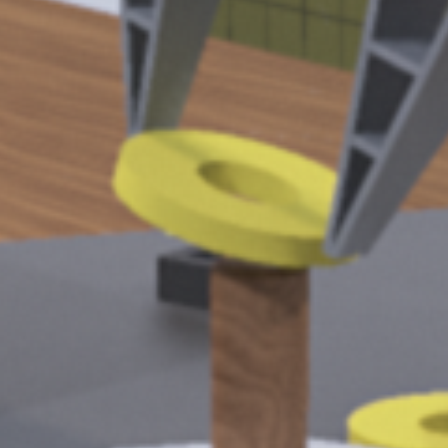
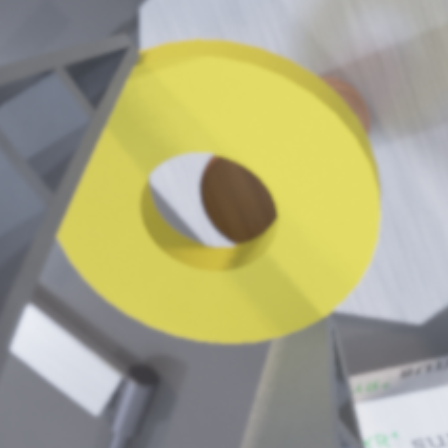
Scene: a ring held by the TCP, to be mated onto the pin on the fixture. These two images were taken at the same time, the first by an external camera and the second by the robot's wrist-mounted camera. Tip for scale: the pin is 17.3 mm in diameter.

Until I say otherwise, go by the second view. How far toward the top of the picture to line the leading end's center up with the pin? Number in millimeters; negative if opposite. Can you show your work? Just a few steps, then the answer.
Leading end at [216, 191], pin at [249, 201]
Gap along the axis ≈ 7.4 mm
Pushed straight on, it lands at [234, 173]
Its miss has a component of 26.6 px toward the top of the picture
Scale that way ≈ 6.51 px/mm
Offset = 26.6 / 6.51 = 4.1 mm
Final answer: -4.1
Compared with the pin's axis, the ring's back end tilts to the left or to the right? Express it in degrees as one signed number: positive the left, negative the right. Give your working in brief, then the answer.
Leading end at [216, 191]
10 mm back along its center line: [202, 233]
If it were straight, that would be at [187, 218]
The difference has a component of 12.8 px to the right
At about 7.24 px/mm, that's 12.8 / 7.24 = 1.8 mm
Its back end leans asin(1.8 / 10) = 10° that way, so its leading end points to the left
Final answer: -10
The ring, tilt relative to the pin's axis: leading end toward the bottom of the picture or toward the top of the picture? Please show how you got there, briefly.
Leading end at [216, 191]
10 mm back along its center line: [202, 233]
If it were straight, that would be at [187, 218]
The difference has a component of 15.2 px toward the bottom of the picture
At about 7.32 px/mm, that's 15.2 / 7.32 = 2.1 mm
Its back end leans asin(2.1 / 10) = 12° that way, so its leading end points toward the top of the picture
Final answer: up
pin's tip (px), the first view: [260, 259]
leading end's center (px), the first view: [240, 213]
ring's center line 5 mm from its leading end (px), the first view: [247, 187]
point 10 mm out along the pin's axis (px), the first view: [260, 202]
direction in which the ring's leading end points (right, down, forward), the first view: [-0.29, 0.87, 0.41]
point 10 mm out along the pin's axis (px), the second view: [225, 227]
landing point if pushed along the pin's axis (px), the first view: [240, 254]
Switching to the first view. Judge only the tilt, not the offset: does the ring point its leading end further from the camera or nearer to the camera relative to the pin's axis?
further
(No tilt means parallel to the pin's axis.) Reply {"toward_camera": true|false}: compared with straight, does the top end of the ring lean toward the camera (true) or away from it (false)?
{"toward_camera": true}
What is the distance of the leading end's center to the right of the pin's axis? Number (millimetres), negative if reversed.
-3.4
